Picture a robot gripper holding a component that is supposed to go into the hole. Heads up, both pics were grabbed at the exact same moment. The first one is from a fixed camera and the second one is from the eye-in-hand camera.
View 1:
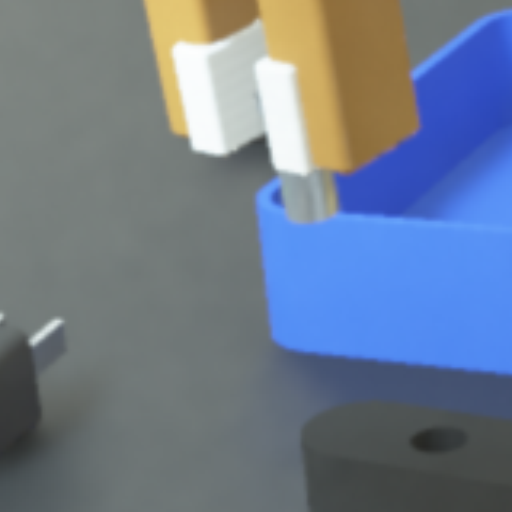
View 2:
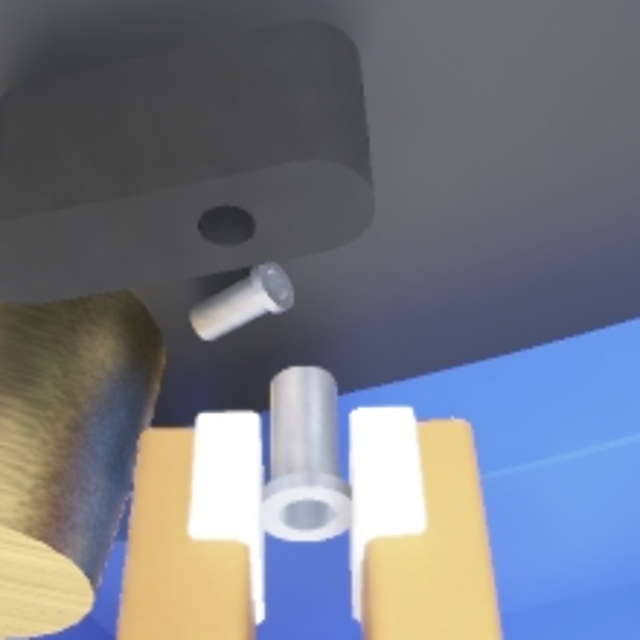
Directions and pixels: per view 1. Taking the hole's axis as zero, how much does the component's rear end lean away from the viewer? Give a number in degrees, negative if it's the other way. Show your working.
If it were straight, the component would be seen about 69° from end-on
It's seen about 66° from end-on
Its rear end leans 69 - 66 = 3° toward the viewer, so its tip points away from the viewer
So: -3

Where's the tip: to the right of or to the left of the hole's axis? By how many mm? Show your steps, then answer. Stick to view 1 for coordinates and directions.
Tip at (313, 211), hole at (439, 439)
Gap along the axis ≈ 37.1 mm
Pushed straight in, it lands at (338, 449)
Its miss has a component of 101.2 px to the left
Scale that way ≈ 6.89 px/mm
Offset = 101.2 / 6.89 = 14.7 mm
So: 14.7 mm left
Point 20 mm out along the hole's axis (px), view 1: (428, 313)
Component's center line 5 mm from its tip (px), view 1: (307, 179)
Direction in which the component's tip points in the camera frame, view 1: [0.17, 0.88, 0.44]
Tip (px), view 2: (303, 387)
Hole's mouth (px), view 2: (227, 226)
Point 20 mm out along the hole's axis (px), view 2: (223, 332)
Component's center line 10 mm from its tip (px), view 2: (305, 454)
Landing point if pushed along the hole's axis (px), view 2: (297, 172)
